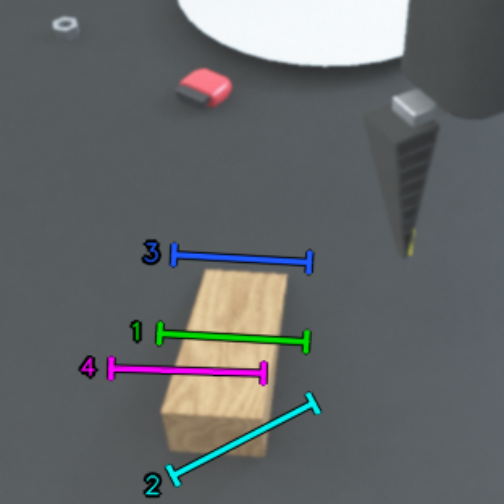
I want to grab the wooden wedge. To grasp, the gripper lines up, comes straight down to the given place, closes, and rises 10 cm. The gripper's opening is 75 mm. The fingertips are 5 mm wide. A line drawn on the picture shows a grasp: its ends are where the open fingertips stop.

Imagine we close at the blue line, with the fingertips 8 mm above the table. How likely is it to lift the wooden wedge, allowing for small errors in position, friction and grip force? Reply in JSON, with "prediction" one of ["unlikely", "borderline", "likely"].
{"prediction": "unlikely"}
